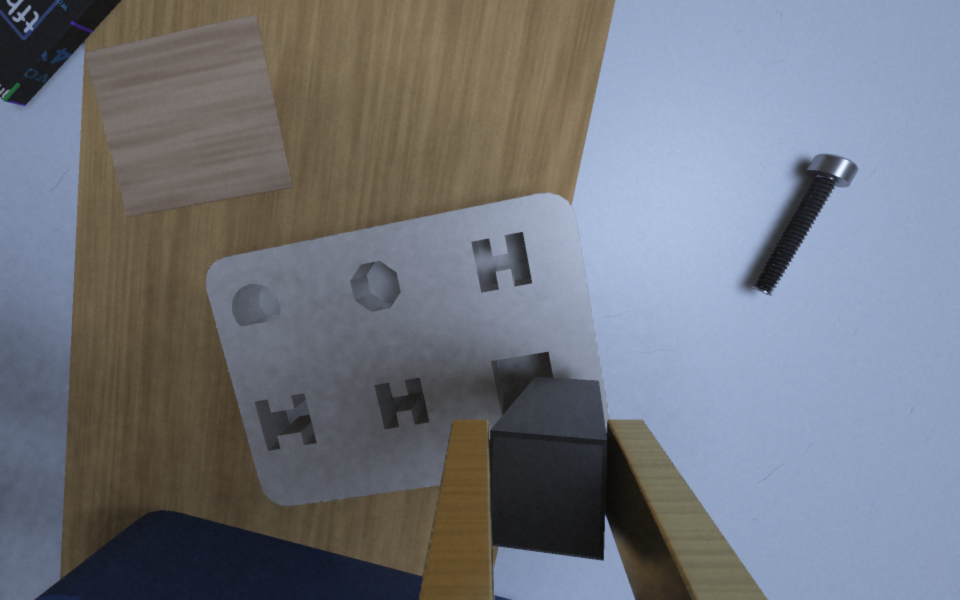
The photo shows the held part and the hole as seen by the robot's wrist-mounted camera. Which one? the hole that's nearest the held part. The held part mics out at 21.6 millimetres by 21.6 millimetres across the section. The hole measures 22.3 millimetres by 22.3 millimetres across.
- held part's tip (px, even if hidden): [566, 409]
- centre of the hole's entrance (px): [524, 384]
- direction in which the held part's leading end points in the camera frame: [0.21, 0.03, 0.98]
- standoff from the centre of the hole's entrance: 17.8 mm
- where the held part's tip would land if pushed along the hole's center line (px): [562, 392]
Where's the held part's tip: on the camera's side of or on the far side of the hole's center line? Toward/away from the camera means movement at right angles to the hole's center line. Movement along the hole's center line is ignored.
far side
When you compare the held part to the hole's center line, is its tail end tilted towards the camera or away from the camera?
towards
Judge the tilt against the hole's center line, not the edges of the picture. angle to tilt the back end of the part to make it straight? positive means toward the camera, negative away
-11°
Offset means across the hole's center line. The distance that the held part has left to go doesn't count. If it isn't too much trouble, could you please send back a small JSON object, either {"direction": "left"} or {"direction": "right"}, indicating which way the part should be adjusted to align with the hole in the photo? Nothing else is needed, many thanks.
{"direction": "left"}
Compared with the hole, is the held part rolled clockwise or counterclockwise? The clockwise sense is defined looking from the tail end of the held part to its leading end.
clockwise
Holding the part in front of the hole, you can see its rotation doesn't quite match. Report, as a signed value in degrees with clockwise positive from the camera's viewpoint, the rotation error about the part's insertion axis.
+11 degrees
